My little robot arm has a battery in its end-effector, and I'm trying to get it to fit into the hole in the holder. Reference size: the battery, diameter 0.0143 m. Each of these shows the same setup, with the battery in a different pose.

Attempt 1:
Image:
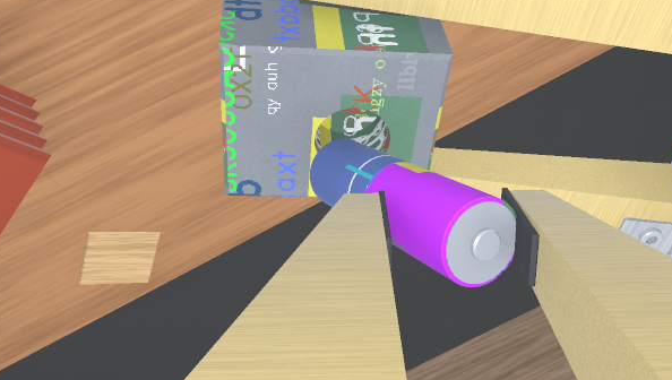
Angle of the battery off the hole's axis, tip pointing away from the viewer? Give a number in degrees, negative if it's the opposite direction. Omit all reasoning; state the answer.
21
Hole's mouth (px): (352, 140)

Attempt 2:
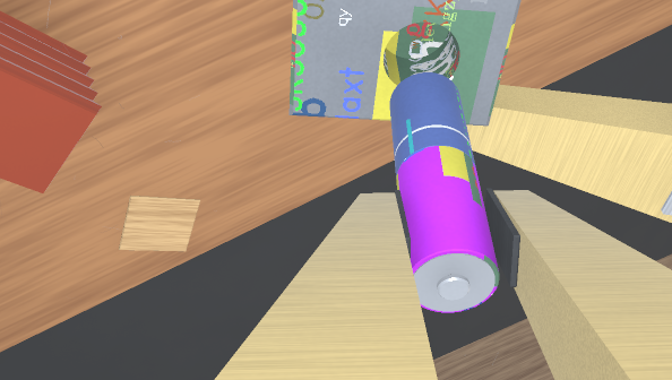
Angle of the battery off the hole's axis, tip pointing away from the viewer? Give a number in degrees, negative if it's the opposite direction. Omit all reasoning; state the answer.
0
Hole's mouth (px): (421, 58)

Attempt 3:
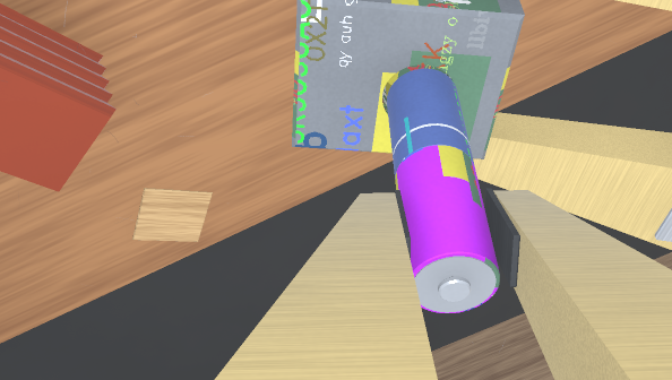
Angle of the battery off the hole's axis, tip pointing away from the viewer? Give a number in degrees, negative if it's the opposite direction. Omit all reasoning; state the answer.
0
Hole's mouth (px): (419, 97)
